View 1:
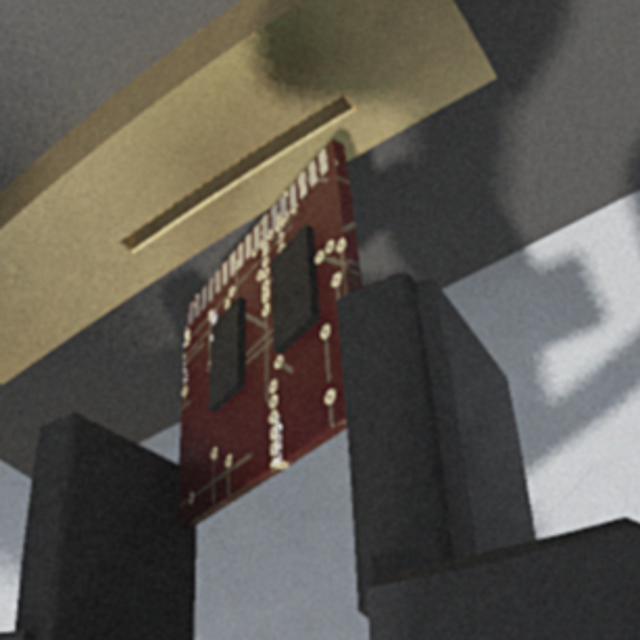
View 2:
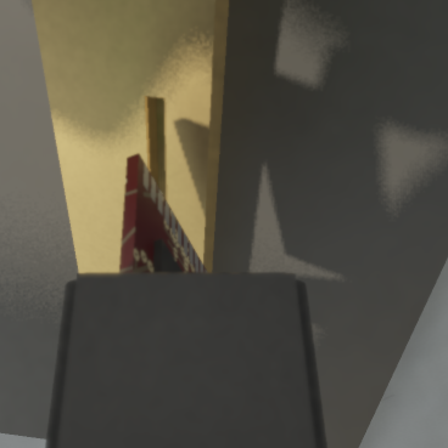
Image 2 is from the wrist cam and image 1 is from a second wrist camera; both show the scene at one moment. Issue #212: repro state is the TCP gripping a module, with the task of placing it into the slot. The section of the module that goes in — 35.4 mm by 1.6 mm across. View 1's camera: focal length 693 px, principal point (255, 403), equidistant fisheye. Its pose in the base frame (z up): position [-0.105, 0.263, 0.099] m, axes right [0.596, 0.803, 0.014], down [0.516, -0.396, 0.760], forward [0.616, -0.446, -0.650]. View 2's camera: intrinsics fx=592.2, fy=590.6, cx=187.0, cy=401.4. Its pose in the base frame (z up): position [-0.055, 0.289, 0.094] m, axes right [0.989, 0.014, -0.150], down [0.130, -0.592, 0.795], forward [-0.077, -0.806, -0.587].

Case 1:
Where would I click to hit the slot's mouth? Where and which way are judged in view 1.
(229, 177)
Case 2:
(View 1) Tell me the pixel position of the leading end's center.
(255, 233)
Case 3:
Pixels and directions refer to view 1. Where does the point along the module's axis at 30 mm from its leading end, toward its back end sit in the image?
(256, 454)
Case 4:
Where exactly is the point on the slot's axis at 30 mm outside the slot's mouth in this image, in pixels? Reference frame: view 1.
(224, 341)
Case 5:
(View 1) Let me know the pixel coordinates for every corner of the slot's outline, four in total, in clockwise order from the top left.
(121, 242), (343, 96), (353, 109), (132, 251)
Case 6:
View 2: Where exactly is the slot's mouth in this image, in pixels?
(158, 220)
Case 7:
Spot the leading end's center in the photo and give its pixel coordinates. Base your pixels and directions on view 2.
(190, 251)
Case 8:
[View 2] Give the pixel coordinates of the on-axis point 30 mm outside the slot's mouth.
(113, 374)
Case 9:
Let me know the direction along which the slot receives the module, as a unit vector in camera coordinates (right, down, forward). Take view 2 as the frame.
[0.15, -0.80, 0.59]
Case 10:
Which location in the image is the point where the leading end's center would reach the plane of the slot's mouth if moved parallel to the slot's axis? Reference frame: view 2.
(196, 225)
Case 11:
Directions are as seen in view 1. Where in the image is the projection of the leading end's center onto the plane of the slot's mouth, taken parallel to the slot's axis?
(254, 207)
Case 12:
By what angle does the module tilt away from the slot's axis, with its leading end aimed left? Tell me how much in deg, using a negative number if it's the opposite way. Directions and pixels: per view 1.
0
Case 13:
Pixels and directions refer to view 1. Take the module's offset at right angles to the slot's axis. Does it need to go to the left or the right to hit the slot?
left
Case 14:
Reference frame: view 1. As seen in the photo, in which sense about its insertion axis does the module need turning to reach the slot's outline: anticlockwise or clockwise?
clockwise
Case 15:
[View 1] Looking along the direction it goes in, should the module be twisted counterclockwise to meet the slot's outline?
No.
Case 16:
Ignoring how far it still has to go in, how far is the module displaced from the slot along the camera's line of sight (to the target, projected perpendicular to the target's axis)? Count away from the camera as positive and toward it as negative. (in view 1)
+4.6 mm
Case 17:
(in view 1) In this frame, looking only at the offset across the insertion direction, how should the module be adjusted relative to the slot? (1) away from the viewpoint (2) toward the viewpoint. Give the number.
2
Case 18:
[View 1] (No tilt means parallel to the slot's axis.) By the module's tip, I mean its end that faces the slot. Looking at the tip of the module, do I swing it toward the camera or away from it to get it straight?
Away
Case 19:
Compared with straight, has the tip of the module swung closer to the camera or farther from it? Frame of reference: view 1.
closer
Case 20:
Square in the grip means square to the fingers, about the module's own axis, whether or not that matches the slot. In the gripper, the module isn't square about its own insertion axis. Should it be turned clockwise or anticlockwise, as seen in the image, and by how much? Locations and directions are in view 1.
clockwise, 23°
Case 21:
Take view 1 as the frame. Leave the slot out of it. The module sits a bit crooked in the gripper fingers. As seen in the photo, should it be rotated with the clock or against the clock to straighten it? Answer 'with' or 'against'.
with
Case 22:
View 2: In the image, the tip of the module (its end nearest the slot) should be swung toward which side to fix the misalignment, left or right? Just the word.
right
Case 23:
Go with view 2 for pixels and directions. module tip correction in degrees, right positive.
10
